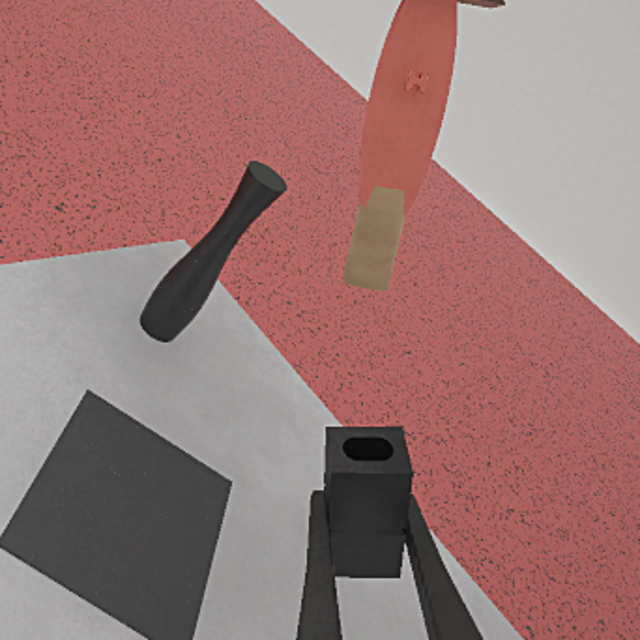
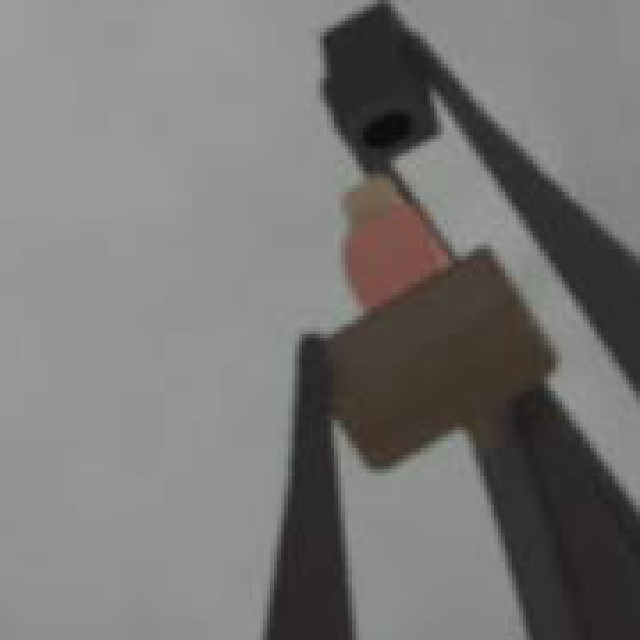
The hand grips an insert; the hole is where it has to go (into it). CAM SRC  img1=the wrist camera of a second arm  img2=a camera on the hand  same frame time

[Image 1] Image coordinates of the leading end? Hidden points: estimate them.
(364, 284)

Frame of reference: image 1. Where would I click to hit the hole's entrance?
(367, 448)

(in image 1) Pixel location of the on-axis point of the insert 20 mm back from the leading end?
(399, 134)

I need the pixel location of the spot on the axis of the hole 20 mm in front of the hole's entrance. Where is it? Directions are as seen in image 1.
(376, 334)

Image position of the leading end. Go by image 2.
(368, 197)

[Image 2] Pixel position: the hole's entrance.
(387, 130)

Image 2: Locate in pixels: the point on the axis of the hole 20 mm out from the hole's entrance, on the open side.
(409, 234)

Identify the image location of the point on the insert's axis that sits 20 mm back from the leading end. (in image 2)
(392, 257)

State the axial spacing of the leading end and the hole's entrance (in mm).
22.0 mm

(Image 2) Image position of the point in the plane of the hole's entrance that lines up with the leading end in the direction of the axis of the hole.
(349, 86)

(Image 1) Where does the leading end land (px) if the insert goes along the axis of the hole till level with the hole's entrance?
(357, 407)

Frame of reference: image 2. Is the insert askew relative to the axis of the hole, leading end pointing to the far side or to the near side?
Far side

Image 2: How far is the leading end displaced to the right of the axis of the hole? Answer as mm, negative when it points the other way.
-3.6

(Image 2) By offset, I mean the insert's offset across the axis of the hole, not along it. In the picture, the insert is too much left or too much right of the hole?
Too much left

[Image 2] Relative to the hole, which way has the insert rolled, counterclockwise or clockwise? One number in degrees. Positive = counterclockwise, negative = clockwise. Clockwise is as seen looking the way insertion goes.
-2

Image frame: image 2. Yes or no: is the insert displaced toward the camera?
Yes

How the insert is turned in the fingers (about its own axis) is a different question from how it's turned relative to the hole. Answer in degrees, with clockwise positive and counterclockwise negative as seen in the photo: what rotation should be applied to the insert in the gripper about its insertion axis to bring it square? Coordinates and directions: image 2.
+31°

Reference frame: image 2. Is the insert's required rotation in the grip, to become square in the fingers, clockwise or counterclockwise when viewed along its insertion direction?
Clockwise

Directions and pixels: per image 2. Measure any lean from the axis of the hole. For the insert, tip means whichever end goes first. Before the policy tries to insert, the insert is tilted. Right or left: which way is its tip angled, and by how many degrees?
Left, 4 degrees

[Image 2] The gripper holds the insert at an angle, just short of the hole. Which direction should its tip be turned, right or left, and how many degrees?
Right, 4 degrees

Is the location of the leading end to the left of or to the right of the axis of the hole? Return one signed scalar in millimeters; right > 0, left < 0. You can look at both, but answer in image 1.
-1.9
